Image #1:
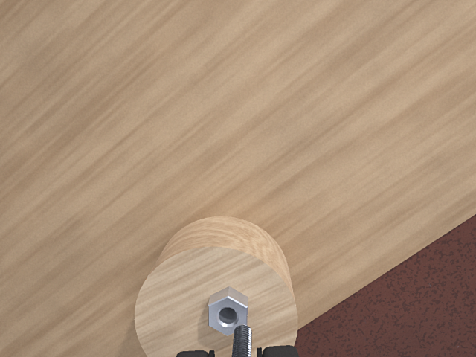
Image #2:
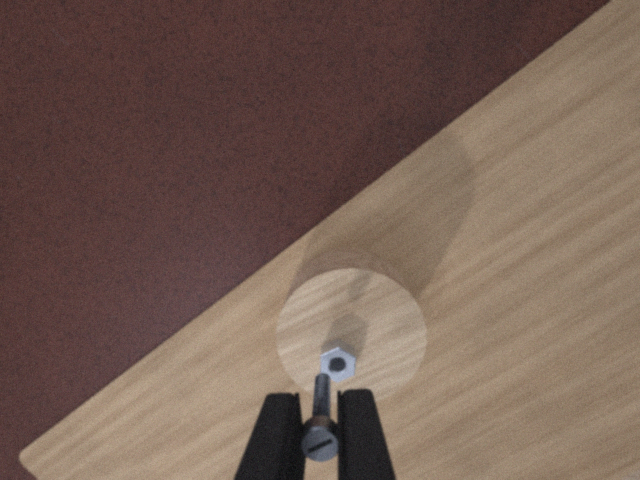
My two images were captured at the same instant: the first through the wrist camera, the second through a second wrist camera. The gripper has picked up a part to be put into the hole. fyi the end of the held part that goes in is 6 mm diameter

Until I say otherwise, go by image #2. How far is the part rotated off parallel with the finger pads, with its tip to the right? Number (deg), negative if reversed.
-1

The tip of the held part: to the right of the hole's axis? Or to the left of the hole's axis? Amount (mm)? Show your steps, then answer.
Tip at (322, 379), hole at (337, 365)
Gap along the axis ≈ 8.3 mm
Pushed straight in, it lands at (323, 366)
Its miss has a component of 14.4 px to the left
Scale that way ≈ 2.54 px/mm
Offset = 14.4 / 2.54 = 5.7 mm
Answer: Left, 5.7 mm

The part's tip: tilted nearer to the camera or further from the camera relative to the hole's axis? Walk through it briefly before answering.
Tip at (322, 379)
30 mm back along its center line: (319, 444)
If it were straight, that would be at (319, 448)
The difference has a component of 4.2 px nearer to the camera
At about 2.97 px/mm, that's 4.2 / 2.97 = 1.4 mm
Its rear end leans asin(1.4 / 30) = 3° that way, so its tip points further from the camera
Answer: Further

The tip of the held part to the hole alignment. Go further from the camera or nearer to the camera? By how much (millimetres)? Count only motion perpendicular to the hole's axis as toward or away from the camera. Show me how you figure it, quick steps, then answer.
Image #2: tip at (322, 379), hole at (337, 365)
Image #1: tip at (243, 331), hole at (227, 316)
Let g be the gap along the axis, d the offset away from image #2's camera, and s the offset to the right in image #2
s ≈ -5.7 mm
In image #2 it looks 4.8 mm out along the axis: 0.56 g + 0.83 d + 0.03 s = 4.8
In image #1 it looks 3.8 mm out along the axis: 0.56 g - 0.83 d + 0.09 s = 3.8
Solving: g = 8.3 mm, d = 0.4 mm
Answer: Nearer, 0.4 mm
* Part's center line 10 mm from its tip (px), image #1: (241, 353)
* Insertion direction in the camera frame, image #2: [0.04, -0.22, 0.97]
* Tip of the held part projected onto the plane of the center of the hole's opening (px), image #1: (243, 316)

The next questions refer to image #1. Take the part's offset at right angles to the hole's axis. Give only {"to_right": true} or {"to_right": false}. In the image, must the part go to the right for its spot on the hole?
{"to_right": false}
